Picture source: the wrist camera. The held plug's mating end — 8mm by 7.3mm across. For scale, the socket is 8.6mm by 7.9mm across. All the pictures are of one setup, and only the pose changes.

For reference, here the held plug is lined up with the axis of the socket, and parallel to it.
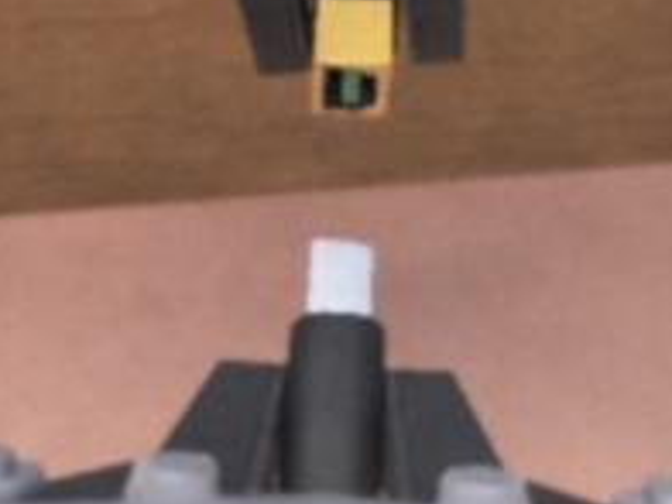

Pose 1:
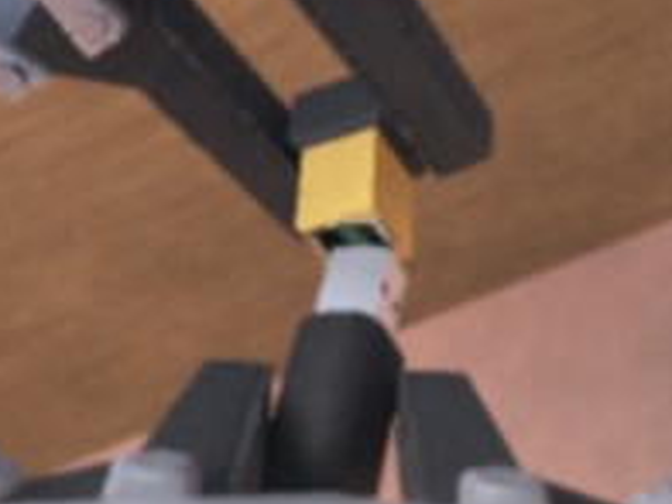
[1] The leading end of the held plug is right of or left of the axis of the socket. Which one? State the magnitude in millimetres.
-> 2 mm right
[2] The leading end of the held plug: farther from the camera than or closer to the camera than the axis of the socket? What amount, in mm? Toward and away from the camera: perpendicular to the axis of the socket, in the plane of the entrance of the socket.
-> 3 mm farther
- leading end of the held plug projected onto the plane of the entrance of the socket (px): (371, 259)

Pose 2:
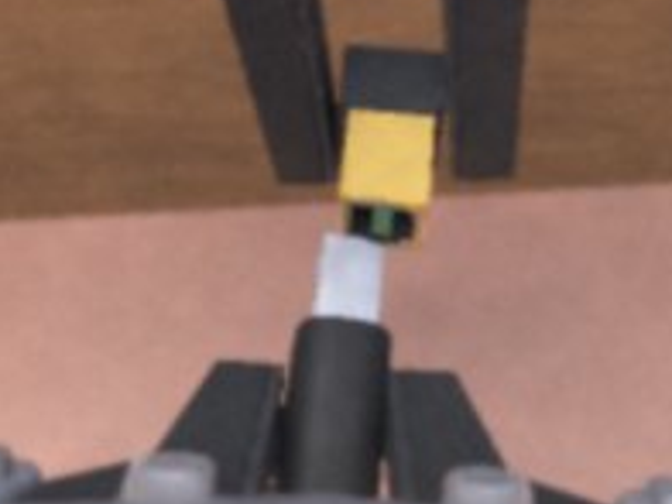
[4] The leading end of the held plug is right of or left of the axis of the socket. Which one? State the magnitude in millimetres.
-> 4 mm left
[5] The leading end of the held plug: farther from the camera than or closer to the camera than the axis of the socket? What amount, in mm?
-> 4 mm farther
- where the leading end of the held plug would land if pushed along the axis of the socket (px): (351, 240)

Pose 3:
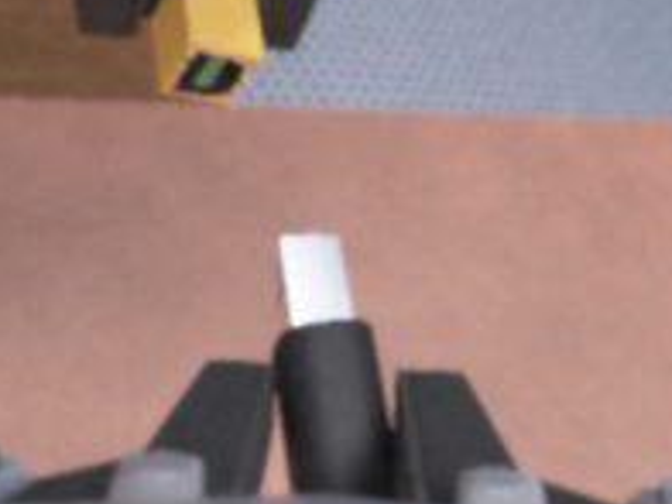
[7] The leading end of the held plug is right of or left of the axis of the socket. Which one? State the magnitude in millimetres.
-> 8 mm right
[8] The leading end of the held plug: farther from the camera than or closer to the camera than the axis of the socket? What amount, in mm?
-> 1 mm farther
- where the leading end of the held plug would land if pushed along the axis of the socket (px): (275, 72)

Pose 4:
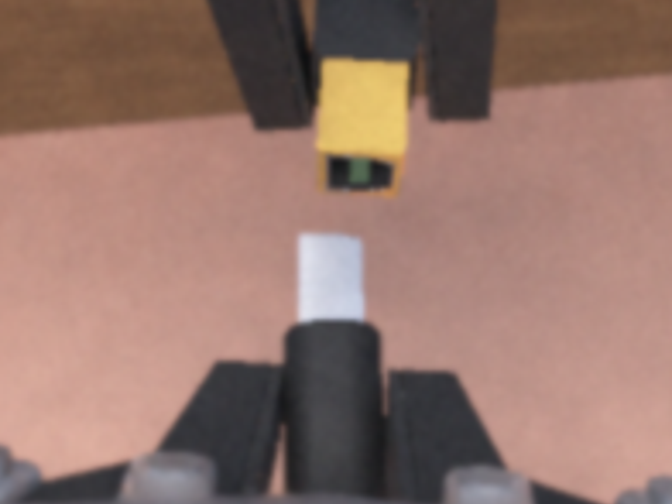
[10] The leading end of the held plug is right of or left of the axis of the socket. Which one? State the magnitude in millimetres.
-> 3 mm left
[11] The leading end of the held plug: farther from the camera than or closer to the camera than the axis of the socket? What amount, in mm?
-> 4 mm farther
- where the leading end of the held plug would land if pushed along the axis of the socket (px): (333, 190)

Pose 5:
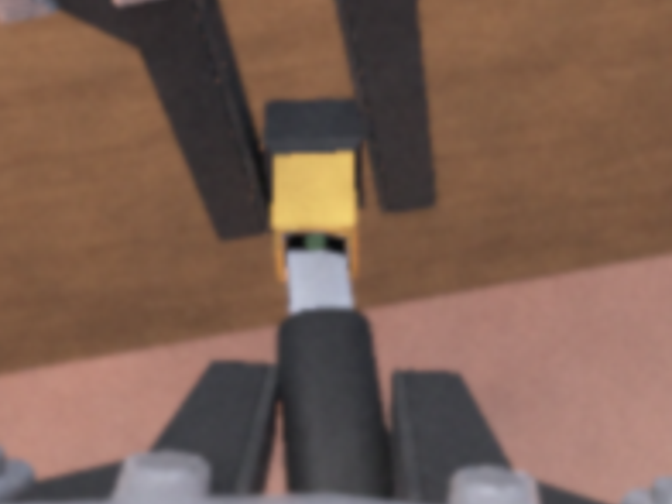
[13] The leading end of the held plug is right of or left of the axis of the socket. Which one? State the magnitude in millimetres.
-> 0 mm
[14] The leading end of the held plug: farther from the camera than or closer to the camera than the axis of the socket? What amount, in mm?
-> 0 mm
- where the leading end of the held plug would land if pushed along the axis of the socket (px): (315, 255)

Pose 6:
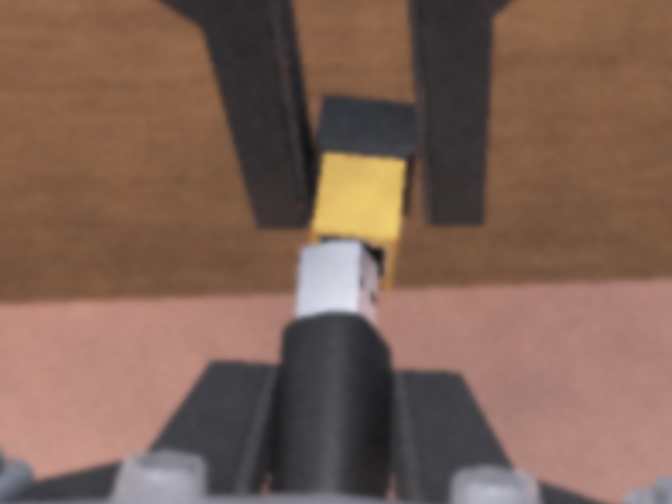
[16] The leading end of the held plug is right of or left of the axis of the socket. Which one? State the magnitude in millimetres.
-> 1 mm left
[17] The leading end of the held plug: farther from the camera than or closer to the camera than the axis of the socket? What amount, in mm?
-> 1 mm closer
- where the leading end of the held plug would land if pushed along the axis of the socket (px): (342, 256)
